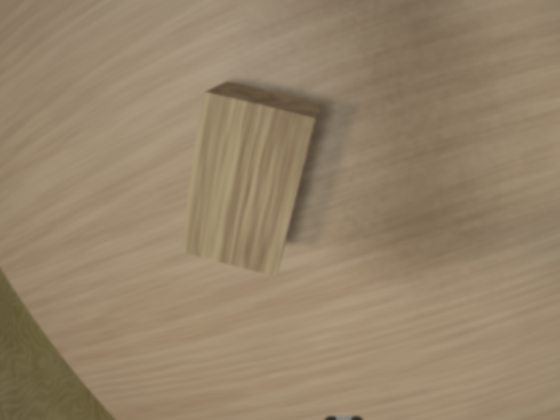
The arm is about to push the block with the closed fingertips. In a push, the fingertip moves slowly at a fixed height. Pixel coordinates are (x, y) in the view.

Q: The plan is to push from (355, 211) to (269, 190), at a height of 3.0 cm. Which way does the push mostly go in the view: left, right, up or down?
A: left

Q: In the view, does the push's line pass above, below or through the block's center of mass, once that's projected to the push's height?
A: Through it

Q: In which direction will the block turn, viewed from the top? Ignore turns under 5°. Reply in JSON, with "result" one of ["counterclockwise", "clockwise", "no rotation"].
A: {"result": "no rotation"}
